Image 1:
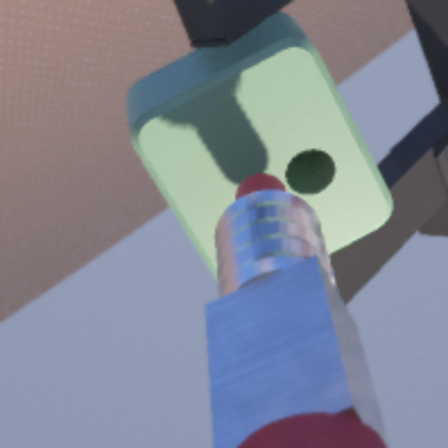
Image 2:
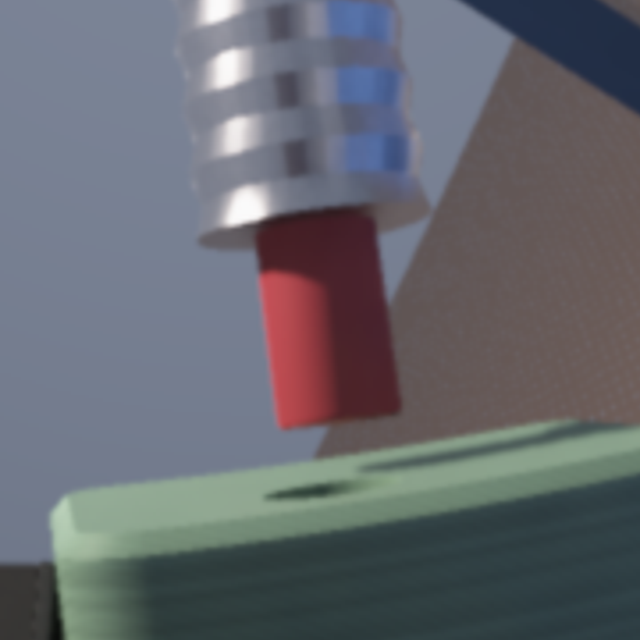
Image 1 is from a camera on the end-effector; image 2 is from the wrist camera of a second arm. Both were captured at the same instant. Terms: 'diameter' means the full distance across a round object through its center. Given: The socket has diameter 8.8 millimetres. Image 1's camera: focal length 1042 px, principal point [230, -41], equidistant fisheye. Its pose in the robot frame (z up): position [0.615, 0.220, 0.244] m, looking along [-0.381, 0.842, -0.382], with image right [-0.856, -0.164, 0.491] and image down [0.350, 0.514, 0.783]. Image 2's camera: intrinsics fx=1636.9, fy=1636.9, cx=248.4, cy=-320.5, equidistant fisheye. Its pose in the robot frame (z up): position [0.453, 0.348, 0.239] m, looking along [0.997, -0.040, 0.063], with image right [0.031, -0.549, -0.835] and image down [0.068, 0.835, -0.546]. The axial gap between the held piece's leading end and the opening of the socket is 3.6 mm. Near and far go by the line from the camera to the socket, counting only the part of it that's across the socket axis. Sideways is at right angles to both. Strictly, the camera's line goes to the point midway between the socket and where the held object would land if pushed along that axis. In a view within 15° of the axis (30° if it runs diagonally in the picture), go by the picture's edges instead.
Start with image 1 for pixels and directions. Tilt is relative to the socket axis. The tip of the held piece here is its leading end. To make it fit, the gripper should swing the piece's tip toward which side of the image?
Left
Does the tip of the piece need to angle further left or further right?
Further left
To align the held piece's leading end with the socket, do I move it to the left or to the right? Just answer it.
Right
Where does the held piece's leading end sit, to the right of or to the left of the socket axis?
Left
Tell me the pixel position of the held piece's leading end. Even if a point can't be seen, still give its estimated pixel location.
[261, 194]
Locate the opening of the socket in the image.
[310, 172]
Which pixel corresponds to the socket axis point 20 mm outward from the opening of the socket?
[339, 227]
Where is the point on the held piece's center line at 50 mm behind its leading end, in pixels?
[292, 381]
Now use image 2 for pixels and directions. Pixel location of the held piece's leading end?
[340, 421]
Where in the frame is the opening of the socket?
[332, 488]
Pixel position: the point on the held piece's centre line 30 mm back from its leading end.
[286, 13]
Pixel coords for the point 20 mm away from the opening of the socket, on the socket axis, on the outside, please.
[290, 183]
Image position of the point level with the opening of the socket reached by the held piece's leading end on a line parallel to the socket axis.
[347, 472]
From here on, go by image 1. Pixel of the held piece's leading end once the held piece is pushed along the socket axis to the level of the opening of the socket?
[257, 185]
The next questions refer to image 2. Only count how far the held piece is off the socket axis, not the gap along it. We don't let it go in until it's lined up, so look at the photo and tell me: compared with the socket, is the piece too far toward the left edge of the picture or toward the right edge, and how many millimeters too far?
Toward the right edge, 1.1 mm
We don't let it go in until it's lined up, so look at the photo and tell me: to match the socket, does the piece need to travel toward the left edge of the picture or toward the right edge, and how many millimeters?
Toward the left edge, 1.1 mm
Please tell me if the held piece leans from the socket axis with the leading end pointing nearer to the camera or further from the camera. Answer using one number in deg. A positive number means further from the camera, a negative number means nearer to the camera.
-6
